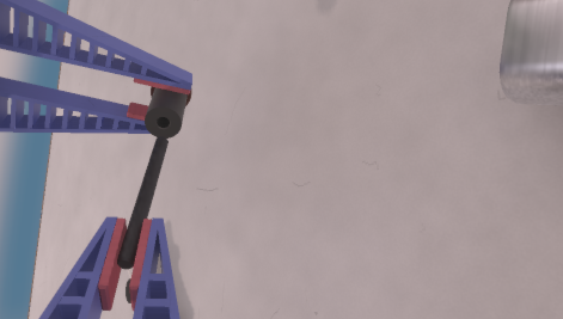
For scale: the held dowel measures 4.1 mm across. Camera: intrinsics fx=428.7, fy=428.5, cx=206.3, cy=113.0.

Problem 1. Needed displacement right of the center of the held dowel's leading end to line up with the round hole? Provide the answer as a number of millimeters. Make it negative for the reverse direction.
-1
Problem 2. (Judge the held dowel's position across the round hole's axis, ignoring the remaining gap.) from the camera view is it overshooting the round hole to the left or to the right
to the right
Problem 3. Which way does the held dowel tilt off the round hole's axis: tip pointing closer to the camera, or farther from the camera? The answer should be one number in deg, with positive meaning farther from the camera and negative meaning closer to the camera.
-2
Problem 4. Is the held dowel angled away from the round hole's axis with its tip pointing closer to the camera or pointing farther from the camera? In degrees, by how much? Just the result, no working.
2° closer
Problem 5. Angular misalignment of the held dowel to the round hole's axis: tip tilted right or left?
right
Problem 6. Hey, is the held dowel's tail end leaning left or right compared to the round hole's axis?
left
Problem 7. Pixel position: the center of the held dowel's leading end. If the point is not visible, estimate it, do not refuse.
[162, 140]
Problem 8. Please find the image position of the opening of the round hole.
[163, 123]
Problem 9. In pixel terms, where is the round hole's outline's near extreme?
[164, 117]
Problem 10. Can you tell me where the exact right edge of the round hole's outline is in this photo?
[169, 124]
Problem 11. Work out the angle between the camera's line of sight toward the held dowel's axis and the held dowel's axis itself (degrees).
37
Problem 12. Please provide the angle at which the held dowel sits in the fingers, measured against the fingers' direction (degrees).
4
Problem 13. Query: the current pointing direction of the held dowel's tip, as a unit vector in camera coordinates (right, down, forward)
[0.09, -0.53, 0.84]
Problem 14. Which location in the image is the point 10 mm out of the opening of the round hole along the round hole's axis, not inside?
[158, 139]
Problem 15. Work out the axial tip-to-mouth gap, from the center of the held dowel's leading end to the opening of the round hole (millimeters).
11
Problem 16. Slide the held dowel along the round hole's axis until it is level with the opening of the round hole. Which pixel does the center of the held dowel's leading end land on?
[166, 122]
